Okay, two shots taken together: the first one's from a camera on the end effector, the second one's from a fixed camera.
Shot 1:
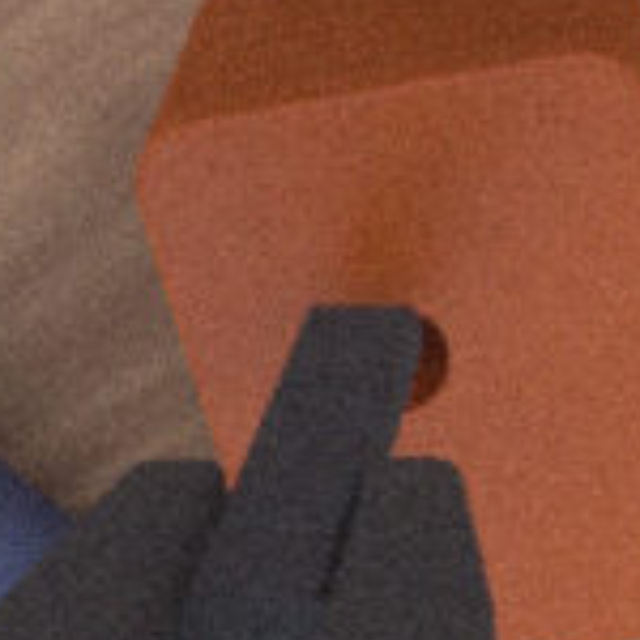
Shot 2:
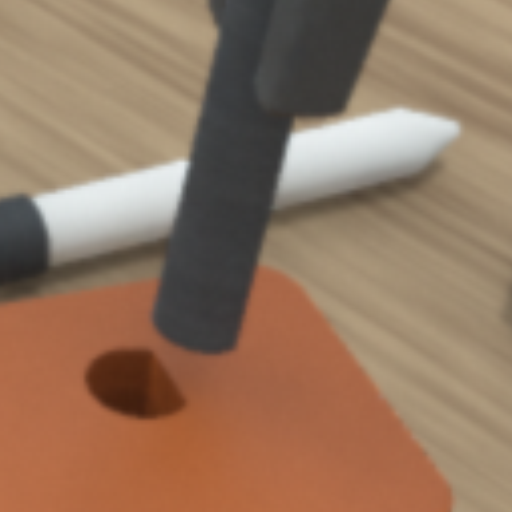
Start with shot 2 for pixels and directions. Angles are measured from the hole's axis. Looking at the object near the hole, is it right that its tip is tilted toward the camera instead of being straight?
Yes
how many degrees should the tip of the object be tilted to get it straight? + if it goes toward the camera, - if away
-5°
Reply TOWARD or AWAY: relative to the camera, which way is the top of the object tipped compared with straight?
AWAY
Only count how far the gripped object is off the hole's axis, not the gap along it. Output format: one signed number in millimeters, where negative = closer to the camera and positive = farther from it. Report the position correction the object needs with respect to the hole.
-2.5
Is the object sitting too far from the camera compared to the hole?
Yes
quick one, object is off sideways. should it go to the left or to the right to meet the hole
to the left
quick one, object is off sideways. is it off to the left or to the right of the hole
to the right
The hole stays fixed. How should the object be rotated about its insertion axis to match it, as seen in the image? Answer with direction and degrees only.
counterclockwise 9 degrees
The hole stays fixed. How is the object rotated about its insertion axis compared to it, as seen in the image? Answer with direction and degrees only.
clockwise 9 degrees
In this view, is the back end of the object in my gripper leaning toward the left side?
No
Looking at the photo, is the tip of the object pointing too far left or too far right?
It's pointing too far left.
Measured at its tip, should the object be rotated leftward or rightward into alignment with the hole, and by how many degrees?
Rightward, 5°
